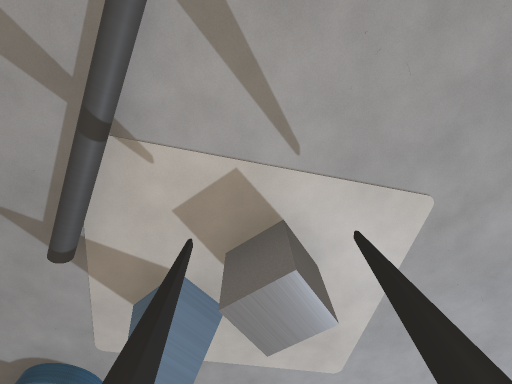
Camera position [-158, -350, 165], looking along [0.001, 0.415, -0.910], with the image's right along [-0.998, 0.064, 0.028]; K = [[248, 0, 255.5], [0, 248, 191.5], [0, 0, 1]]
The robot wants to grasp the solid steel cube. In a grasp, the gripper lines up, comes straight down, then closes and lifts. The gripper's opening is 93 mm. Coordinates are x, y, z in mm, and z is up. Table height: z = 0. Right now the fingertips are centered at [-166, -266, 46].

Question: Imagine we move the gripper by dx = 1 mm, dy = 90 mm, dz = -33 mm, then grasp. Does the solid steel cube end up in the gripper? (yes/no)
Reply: no
